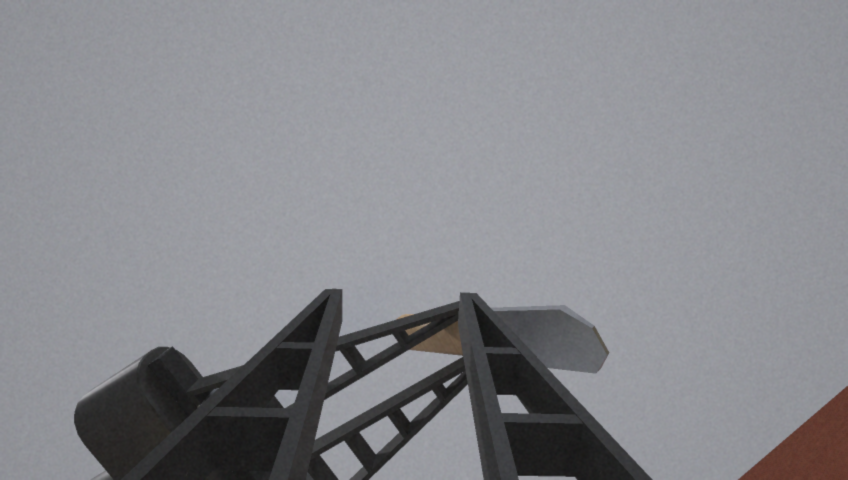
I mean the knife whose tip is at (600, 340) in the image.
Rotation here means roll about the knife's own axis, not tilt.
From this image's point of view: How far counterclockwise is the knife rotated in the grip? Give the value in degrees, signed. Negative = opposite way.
-4
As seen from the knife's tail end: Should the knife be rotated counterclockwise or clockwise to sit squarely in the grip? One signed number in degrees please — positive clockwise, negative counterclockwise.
+4
